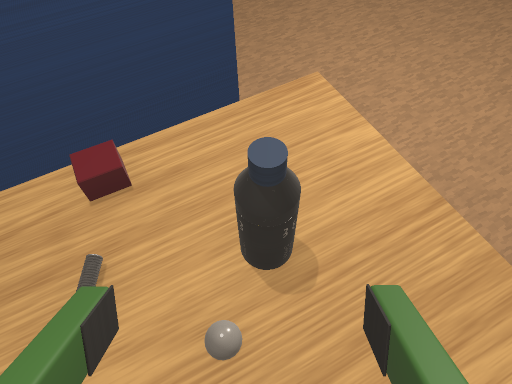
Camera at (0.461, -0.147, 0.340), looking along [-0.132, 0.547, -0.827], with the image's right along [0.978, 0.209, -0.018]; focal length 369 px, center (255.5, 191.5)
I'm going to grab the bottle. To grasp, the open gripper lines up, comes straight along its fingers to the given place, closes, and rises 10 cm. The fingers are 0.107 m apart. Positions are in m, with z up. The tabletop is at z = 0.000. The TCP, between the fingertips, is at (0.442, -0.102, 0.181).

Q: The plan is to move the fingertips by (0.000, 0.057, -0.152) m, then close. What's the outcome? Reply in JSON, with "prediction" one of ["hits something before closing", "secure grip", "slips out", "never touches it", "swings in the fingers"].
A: {"prediction": "never touches it"}

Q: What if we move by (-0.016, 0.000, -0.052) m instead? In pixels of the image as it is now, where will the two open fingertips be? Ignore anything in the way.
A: (120, 329) and (314, 329)

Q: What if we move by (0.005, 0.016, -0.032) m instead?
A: (157, 298) and (361, 297)
